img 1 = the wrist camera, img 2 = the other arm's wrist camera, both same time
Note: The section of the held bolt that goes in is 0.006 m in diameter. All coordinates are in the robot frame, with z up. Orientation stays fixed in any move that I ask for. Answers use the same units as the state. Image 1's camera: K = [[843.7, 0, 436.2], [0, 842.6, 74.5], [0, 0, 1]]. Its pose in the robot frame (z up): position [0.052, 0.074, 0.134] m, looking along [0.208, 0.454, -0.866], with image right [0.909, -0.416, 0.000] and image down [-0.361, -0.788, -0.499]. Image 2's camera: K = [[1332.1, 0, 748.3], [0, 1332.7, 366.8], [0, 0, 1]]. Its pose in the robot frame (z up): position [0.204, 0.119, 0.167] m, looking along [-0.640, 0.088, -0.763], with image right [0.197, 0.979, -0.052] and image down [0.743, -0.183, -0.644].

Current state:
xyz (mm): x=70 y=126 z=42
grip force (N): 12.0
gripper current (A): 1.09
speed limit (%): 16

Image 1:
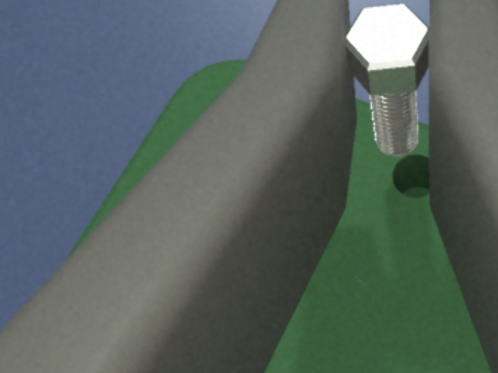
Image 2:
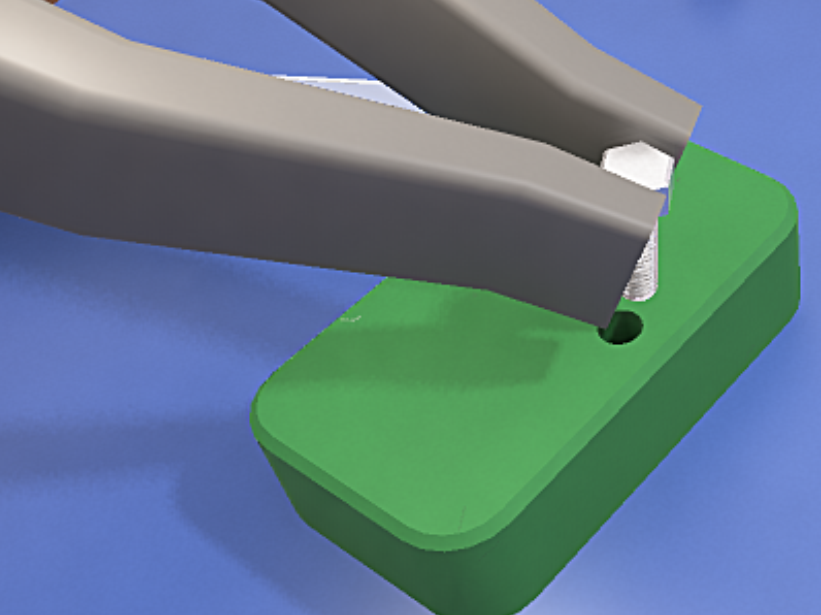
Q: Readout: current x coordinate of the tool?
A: 70 mm

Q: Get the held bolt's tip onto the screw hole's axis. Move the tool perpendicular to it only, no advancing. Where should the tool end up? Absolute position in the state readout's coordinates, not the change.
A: x=71 y=123 z=42

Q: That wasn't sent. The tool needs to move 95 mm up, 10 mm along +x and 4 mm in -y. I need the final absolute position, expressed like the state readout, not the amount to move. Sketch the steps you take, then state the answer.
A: Now at x=70 y=126 z=42
Move by x=10 y=-4 z=95
x: 70 + 10 = 80
y: 126 - 4 = 122
z: 42 + 95 = 137
Answer: x=80 y=122 z=137

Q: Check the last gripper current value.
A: 1.09 A
